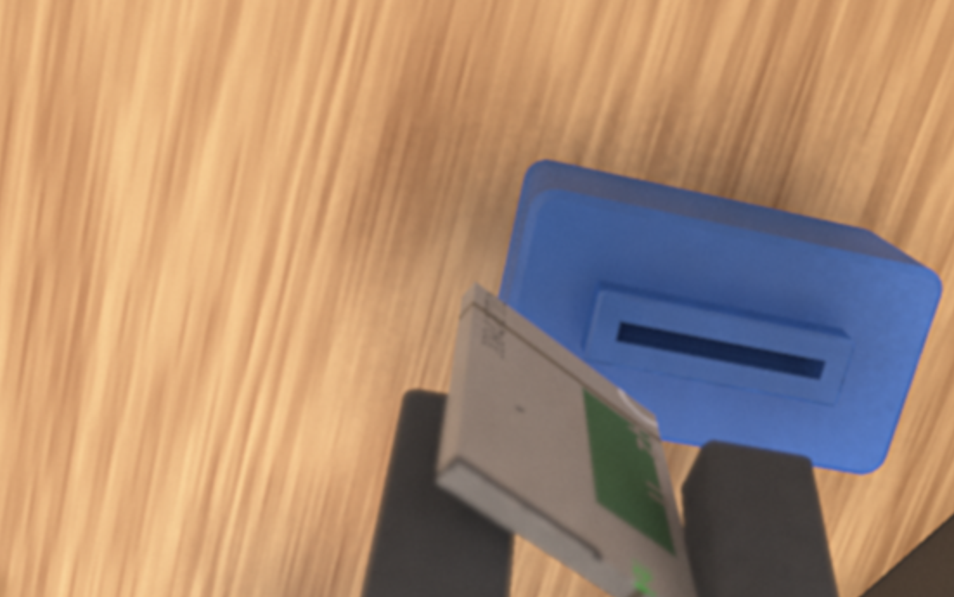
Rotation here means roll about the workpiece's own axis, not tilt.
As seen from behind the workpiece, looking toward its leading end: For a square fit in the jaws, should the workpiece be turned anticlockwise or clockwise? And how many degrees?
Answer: anticlockwise, 28°

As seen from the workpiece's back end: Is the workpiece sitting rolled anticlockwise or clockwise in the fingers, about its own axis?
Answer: clockwise

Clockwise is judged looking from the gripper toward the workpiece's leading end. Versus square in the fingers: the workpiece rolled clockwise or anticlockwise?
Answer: clockwise
